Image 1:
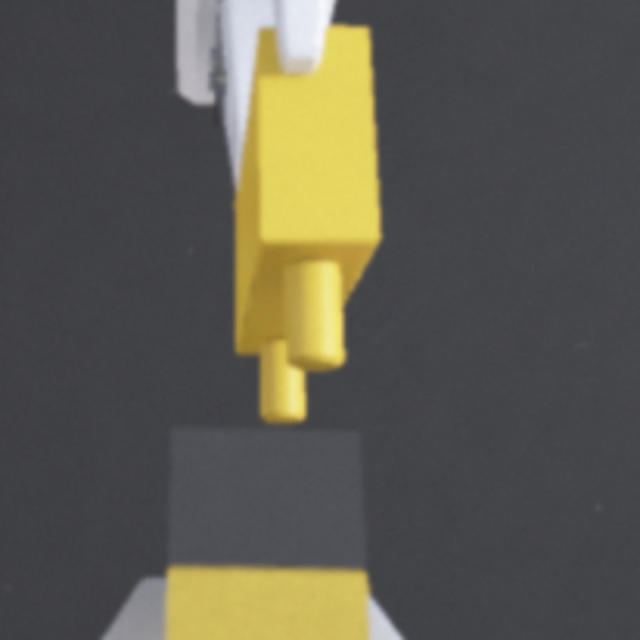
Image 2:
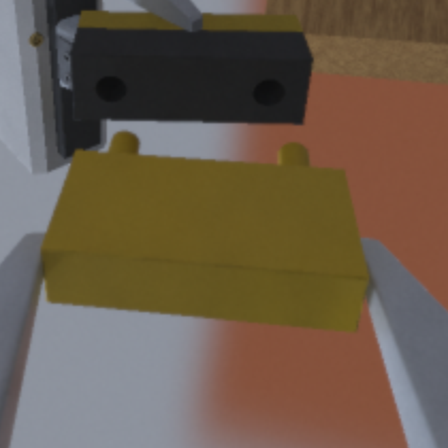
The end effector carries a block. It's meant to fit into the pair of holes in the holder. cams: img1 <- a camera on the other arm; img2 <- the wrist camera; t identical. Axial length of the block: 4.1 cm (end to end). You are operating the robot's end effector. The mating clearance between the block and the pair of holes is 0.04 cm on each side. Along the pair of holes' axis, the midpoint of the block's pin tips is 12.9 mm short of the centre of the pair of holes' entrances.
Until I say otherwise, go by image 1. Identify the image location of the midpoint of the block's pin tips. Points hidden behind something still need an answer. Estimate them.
(296, 396)
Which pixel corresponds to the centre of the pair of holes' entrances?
(250, 482)
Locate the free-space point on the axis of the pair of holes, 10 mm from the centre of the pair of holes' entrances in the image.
(250, 407)
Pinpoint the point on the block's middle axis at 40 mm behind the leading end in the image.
(289, 136)
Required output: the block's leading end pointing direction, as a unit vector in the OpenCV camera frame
[-0.01, 0.96, -0.29]
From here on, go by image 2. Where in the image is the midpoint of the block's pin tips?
(208, 146)
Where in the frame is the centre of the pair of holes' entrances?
(189, 91)
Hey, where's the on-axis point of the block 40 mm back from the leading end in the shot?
(199, 286)
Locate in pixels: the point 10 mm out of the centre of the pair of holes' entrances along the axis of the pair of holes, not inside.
(190, 115)
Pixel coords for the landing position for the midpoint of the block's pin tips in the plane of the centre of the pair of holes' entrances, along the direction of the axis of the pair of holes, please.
(205, 114)
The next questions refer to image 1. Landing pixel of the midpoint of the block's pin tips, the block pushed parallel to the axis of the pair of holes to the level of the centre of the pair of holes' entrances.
(298, 489)
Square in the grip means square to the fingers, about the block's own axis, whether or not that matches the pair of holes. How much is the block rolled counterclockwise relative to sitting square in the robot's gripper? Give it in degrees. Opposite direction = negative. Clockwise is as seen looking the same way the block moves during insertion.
0
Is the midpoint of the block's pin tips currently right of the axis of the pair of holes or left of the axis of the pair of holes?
Right
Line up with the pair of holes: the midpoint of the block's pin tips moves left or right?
Left
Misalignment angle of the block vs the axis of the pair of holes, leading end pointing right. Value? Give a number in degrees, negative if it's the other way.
0
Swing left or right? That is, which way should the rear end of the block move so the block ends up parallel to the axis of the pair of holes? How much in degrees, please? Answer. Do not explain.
0°
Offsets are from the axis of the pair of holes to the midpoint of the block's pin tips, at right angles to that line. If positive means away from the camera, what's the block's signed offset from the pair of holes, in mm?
+5 mm
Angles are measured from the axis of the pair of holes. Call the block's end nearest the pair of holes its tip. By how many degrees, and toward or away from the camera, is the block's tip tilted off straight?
5 degrees, away from the camera.
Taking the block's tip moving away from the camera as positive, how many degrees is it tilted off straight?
5°
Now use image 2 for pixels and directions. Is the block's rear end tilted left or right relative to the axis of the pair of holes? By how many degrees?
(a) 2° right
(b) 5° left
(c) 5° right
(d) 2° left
b
